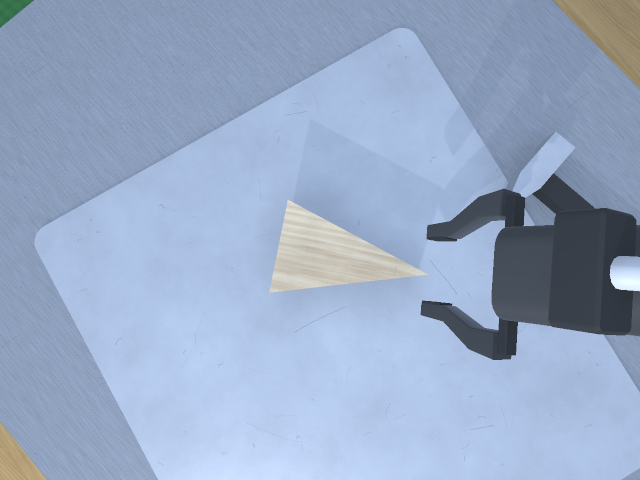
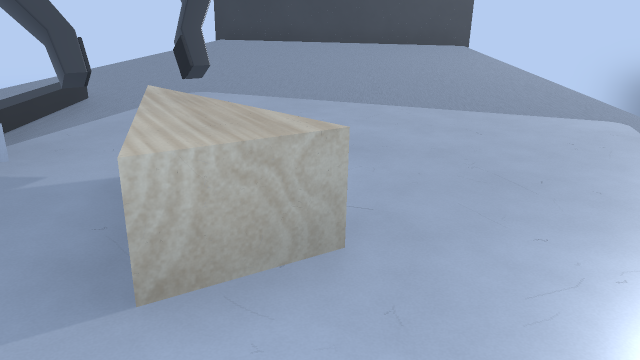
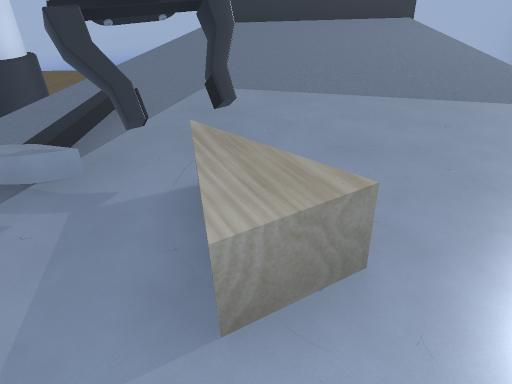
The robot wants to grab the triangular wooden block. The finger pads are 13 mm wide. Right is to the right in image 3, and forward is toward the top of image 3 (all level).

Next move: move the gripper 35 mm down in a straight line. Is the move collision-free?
Yes
